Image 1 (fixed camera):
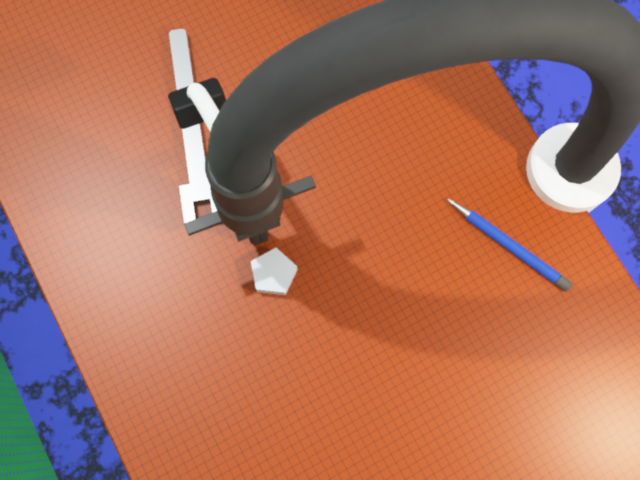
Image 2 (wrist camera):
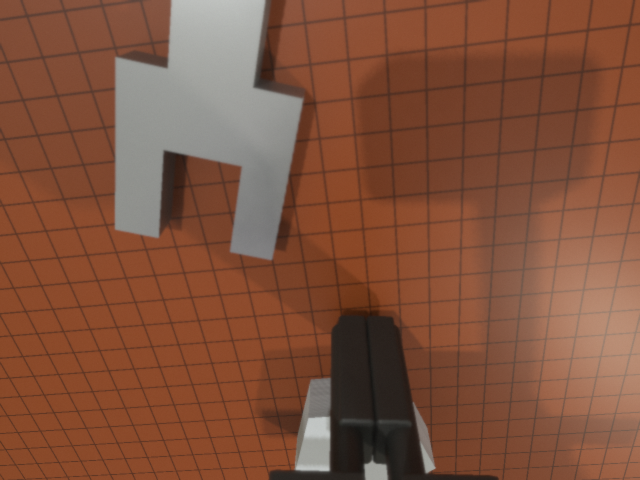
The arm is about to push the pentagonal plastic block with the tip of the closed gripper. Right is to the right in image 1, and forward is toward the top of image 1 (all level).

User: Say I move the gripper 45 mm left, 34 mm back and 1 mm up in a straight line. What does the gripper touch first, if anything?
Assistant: Nothing
